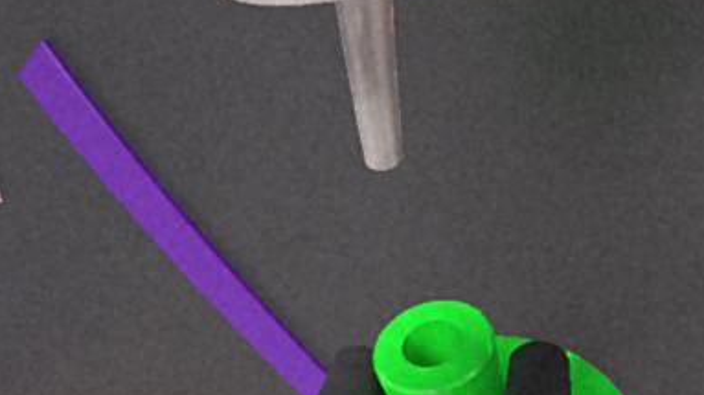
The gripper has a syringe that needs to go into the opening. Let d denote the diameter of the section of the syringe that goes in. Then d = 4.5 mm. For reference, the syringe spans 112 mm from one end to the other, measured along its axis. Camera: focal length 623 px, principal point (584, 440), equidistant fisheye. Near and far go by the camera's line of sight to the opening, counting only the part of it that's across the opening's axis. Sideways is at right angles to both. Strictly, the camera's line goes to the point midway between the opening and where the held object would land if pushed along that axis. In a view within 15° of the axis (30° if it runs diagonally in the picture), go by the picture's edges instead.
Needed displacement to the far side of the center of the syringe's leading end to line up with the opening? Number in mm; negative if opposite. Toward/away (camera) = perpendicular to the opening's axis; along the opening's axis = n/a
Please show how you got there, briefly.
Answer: Tip at (384, 158), opening at (432, 342)
Gap along the axis ≈ 21.6 mm
Pushed straight in, it lands at (431, 314)
Its miss has a component of 27.6 px to the far side
Scale that way ≈ 6.07 px/mm
Offset = 27.6 / 6.07 = 4.5 mm
=> -4.5
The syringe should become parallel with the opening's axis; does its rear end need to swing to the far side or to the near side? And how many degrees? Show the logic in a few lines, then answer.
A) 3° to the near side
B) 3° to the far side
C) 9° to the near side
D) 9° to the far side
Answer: Tip at (384, 158)
10 mm back along its center line: (372, 69)
If it were straight, that would be at (358, 64)
The difference has a component of 6.2 px to the near side
At about 3.77 px/mm, that's 6.2 / 3.77 = 1.6 mm
Its rear end leans asin(1.6 / 10) = 9° that way, so its tip points to the far side
=> D
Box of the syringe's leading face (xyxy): [365, 147, 403, 170]
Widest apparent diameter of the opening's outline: 63 px
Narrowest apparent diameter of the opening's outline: 45 px
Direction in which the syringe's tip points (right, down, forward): [-0.11, 0.43, 0.90]
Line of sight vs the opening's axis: 44°
